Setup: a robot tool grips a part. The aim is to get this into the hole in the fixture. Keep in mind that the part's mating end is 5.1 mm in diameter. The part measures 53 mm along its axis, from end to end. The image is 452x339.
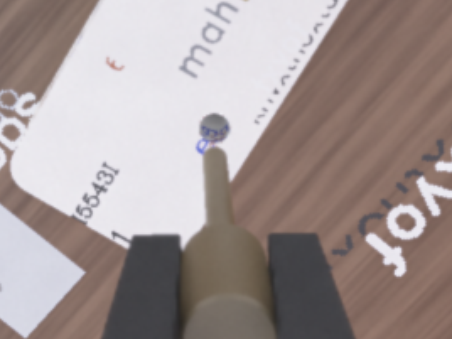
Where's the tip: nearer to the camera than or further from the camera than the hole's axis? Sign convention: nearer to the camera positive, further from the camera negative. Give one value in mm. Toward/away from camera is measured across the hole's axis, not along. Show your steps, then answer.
Tip at (214, 157), hole at (214, 128)
Gap along the axis ≈ 14.1 mm
Pushed straight in, it lands at (214, 126)
Its miss has a component of 1.7 px nearer to the camera
Scale that way ≈ 4.37 px/mm
Offset = 1.7 / 4.37 = 0.4 mm
Answer: 0.4
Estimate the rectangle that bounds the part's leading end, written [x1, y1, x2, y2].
[202, 145, 227, 169]
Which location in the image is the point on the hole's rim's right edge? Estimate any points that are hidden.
(230, 128)
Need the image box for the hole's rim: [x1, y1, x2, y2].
[199, 113, 230, 143]
